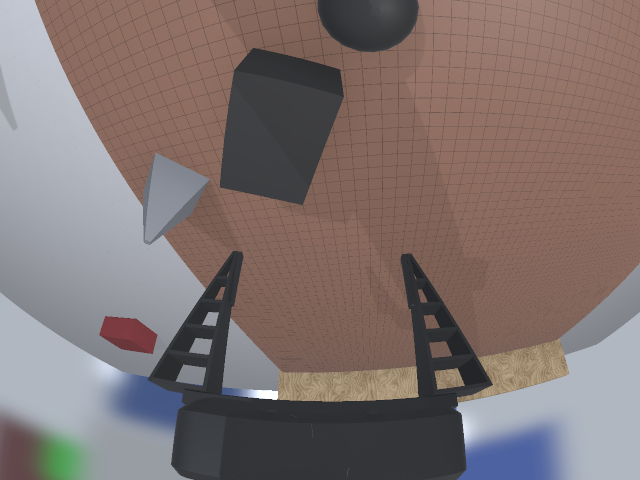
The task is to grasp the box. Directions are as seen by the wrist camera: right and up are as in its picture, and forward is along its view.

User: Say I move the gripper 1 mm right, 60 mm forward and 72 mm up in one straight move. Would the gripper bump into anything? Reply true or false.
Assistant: true

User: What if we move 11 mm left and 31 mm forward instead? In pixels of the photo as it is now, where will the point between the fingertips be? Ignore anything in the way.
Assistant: (303, 252)

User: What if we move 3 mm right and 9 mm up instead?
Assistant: (327, 236)

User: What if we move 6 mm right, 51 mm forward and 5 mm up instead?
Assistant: (330, 243)

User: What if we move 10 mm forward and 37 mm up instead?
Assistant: (321, 184)
